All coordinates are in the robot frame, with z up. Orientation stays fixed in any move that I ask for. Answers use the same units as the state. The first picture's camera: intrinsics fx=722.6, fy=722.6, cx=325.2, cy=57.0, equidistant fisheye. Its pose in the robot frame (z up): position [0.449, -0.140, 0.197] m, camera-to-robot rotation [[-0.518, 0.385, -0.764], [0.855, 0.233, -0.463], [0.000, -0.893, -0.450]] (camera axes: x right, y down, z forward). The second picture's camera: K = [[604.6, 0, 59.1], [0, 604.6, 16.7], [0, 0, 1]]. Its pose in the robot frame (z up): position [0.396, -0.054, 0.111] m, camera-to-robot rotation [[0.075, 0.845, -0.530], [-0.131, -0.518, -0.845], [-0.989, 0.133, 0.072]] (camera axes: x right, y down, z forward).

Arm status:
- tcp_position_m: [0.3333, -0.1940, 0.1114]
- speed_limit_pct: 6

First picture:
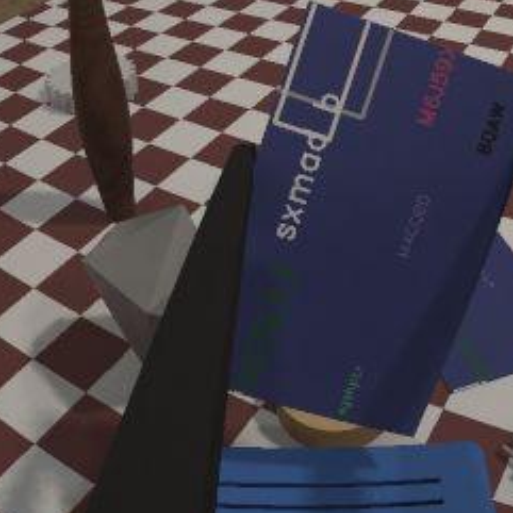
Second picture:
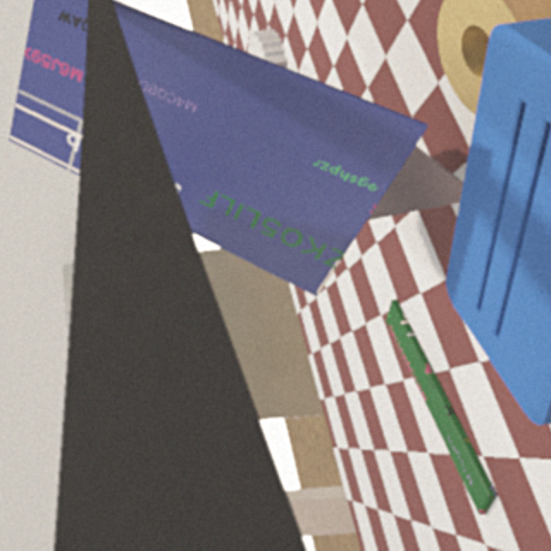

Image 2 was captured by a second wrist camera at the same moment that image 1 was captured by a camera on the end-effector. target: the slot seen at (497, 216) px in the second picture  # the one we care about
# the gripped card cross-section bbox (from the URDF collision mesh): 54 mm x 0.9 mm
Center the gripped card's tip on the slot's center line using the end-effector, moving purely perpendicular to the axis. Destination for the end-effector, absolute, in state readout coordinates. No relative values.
[0.3370, -0.1854, 0.1114]
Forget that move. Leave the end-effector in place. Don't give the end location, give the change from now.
[0.0000, 0.0000, 0.0000]
